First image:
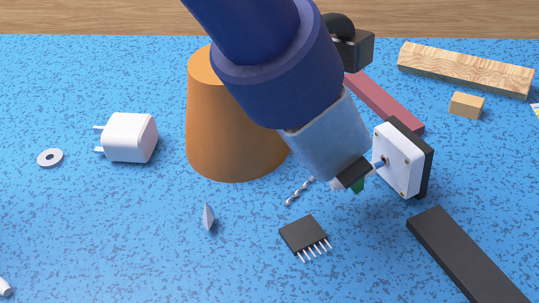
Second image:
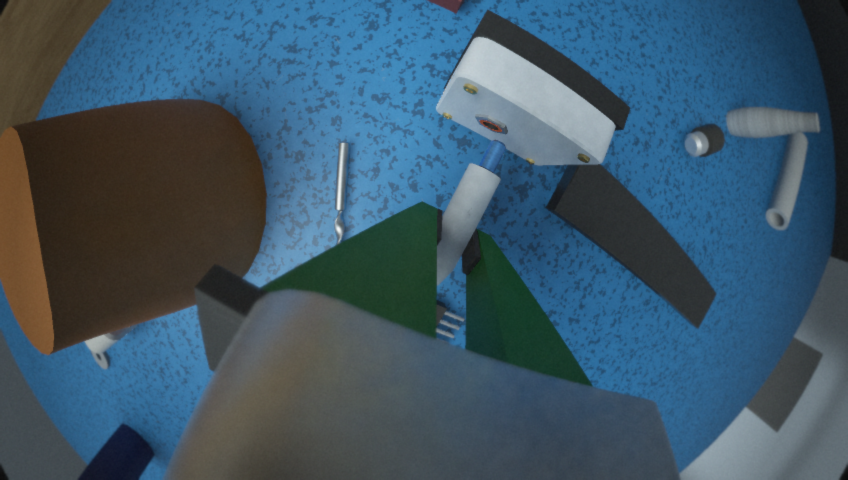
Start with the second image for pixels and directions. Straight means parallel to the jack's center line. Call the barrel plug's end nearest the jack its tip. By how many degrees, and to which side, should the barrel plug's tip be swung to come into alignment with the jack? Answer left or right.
1.6 degrees, left
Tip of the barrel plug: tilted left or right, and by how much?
Right by 1.6°
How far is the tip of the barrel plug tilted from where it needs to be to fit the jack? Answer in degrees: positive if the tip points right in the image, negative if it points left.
+1.6°
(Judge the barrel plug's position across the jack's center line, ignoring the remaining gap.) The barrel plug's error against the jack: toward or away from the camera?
Toward
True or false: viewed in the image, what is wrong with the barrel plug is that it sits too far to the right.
True
